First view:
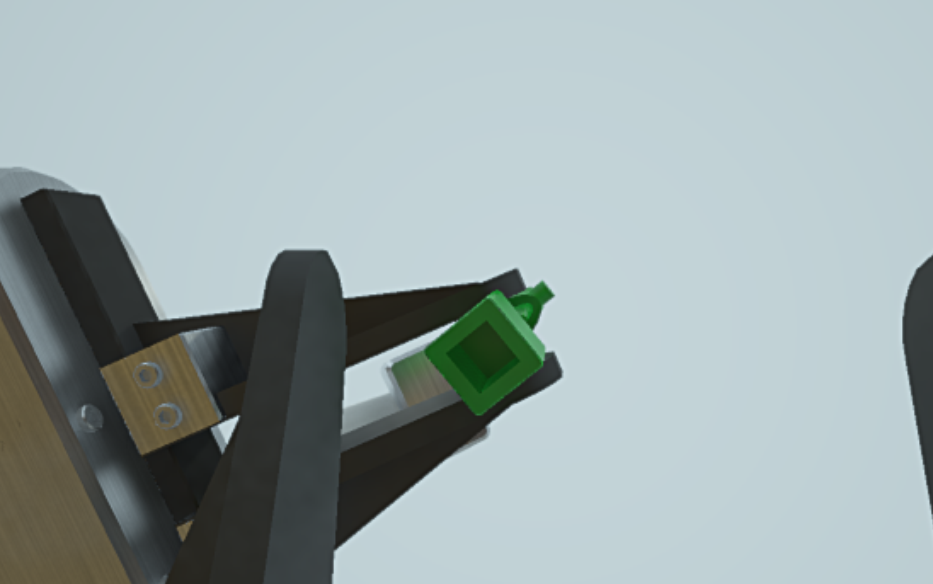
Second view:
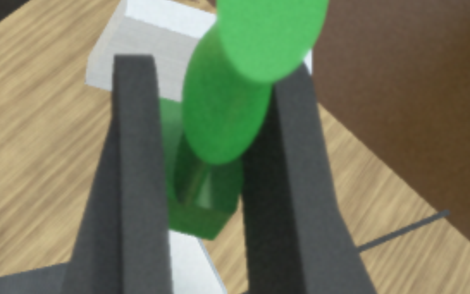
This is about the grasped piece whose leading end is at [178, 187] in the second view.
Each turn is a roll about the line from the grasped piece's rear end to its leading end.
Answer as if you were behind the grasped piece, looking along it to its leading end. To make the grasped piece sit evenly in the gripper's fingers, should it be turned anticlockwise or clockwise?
Anticlockwise
